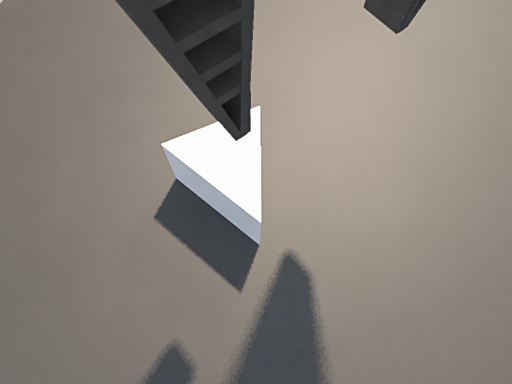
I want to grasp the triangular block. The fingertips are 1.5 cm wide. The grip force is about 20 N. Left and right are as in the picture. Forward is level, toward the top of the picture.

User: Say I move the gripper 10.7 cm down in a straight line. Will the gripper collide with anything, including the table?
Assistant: Yes
